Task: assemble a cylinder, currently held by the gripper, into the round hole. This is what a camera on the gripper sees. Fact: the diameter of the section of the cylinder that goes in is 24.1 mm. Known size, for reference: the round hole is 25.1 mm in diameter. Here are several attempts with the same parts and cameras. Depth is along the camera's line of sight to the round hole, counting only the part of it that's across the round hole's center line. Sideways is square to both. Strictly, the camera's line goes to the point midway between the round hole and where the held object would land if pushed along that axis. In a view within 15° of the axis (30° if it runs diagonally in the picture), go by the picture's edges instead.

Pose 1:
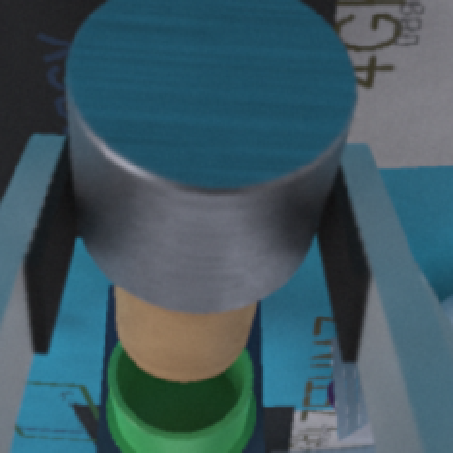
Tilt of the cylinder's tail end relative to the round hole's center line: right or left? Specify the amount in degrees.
3° right
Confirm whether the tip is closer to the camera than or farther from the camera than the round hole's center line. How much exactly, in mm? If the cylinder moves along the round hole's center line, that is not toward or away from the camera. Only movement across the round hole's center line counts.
4.1 mm farther
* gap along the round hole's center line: 14.2 mm

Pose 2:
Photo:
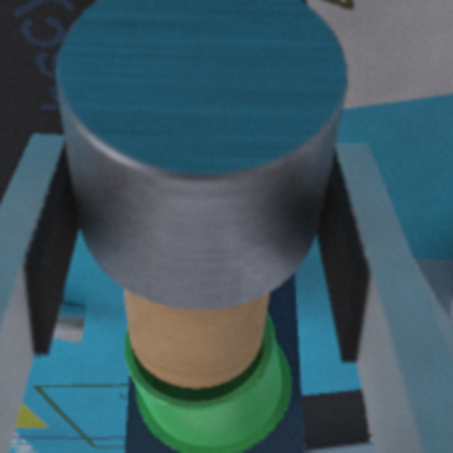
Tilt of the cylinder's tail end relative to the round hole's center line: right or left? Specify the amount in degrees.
8° right
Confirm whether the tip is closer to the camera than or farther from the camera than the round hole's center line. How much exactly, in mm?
0.2 mm farther
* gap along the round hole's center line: 3.0 mm

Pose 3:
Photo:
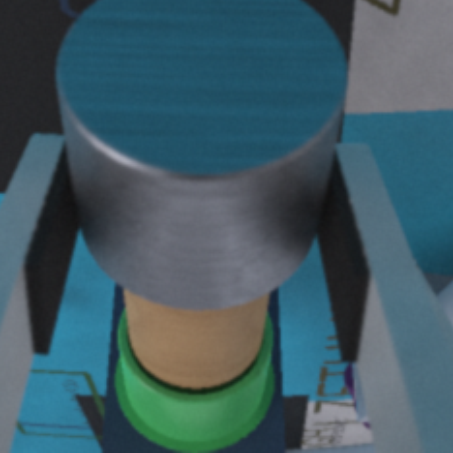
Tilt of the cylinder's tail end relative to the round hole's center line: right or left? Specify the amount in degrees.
0°
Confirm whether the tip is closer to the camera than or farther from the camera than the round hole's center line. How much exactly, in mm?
0.0 mm
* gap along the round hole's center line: 0.1 mm

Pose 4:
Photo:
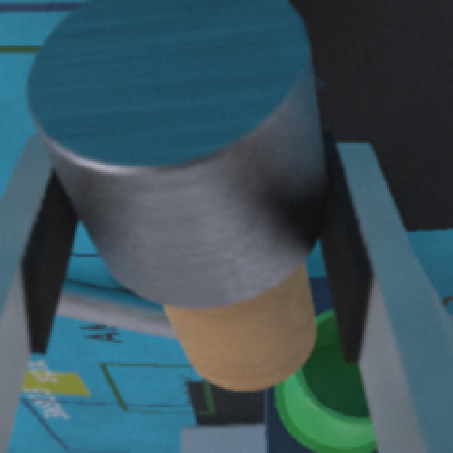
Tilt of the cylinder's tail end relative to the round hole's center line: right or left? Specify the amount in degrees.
14° left
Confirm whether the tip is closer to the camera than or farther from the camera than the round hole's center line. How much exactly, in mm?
12.2 mm closer
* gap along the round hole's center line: 26.1 mm

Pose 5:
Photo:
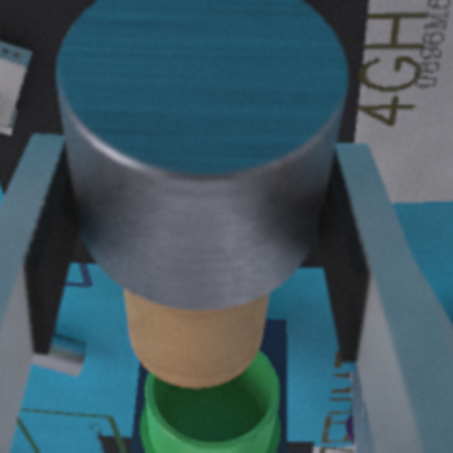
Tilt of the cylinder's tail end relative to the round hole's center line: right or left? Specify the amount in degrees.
0°
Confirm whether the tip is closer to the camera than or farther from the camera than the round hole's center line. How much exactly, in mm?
1.6 mm closer
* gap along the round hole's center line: 28.3 mm
